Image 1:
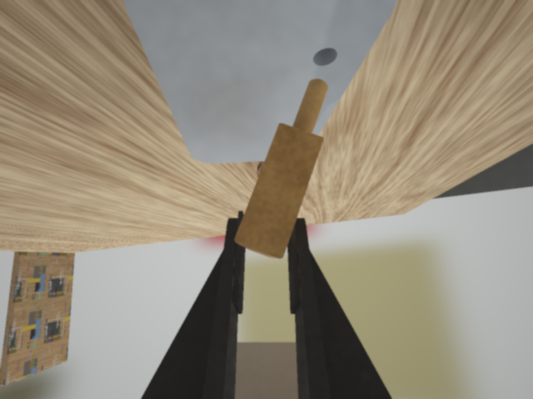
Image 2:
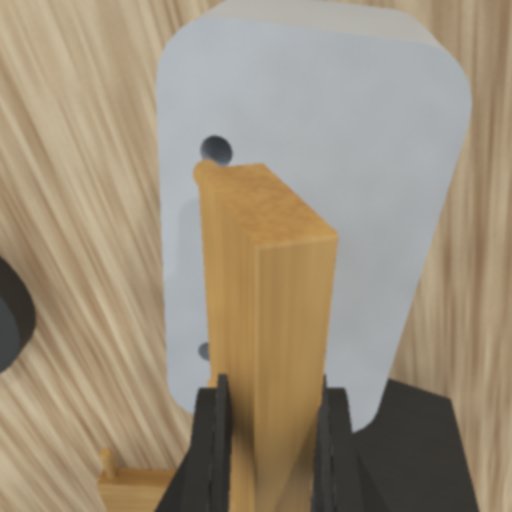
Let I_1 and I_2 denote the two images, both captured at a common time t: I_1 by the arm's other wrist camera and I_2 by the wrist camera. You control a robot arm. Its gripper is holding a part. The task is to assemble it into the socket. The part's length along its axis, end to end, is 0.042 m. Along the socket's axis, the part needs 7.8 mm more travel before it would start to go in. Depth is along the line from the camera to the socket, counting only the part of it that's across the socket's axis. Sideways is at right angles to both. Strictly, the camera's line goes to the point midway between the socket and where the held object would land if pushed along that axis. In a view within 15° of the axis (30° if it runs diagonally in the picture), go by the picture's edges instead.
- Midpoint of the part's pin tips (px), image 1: (303, 129)
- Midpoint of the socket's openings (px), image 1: (303, 109)
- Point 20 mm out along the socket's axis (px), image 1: (311, 165)
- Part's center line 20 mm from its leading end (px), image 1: (283, 184)
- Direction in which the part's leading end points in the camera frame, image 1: [0.34, -0.92, 0.20]
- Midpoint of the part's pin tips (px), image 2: (212, 290)
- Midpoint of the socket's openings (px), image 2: (213, 265)
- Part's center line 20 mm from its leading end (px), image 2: (241, 347)
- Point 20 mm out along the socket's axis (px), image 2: (193, 320)
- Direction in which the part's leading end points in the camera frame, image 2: [-0.34, -0.57, 0.74]
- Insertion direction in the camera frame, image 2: [0.09, -0.62, 0.78]
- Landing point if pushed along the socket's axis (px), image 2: (218, 271)
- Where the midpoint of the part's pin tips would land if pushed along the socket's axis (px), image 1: (300, 107)

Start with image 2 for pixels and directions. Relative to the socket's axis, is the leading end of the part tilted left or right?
Left

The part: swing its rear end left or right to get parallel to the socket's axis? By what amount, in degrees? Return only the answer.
23.1° left

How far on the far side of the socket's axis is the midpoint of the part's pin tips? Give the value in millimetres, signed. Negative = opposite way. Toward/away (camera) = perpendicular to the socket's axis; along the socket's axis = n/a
1

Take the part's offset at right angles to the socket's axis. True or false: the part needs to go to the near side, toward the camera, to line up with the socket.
True

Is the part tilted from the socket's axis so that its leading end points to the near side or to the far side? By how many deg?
10.4° to the far side

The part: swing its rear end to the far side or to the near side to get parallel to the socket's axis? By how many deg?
10.4° to the far side

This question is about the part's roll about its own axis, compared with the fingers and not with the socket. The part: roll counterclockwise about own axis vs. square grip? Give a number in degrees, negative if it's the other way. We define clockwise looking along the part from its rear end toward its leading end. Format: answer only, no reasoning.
-1.3

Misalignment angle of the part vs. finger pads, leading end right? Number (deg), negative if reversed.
-20.0

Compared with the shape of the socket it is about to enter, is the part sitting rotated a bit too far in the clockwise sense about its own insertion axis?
No

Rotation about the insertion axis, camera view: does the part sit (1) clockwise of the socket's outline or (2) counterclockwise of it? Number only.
2

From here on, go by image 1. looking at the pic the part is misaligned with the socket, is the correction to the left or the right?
to the right

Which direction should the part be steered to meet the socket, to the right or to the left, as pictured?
It should be steered to the right.
